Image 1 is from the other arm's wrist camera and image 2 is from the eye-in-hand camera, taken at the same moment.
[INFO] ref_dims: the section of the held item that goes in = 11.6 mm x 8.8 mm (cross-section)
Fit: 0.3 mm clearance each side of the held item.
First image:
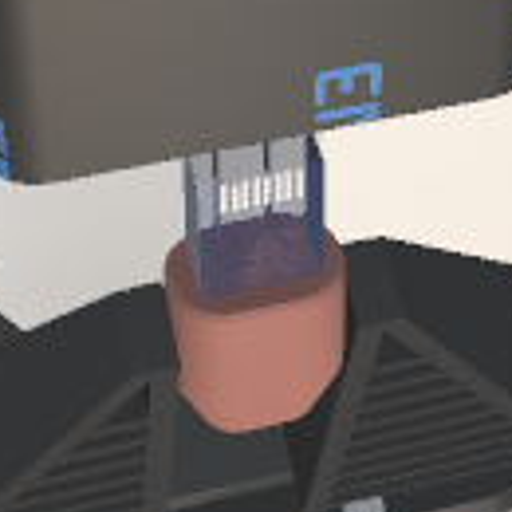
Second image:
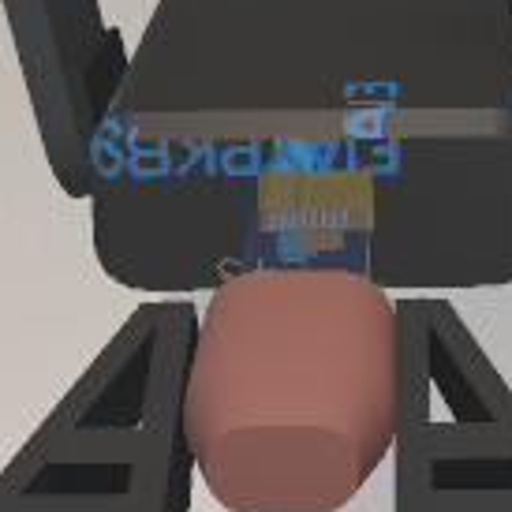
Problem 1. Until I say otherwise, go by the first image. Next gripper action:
It's lined up and straight, so slide it straight in.
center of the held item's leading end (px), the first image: [252, 146]
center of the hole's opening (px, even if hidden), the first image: [251, 84]
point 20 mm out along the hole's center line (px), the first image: [254, 243]
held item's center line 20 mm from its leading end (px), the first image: [255, 298]
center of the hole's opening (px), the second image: [315, 200]
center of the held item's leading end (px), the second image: [311, 237]
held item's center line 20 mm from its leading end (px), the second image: [296, 359]
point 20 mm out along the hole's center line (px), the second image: [302, 309]
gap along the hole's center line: 7.5 mm
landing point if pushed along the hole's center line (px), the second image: [315, 200]
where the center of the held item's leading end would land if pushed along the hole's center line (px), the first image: [251, 84]
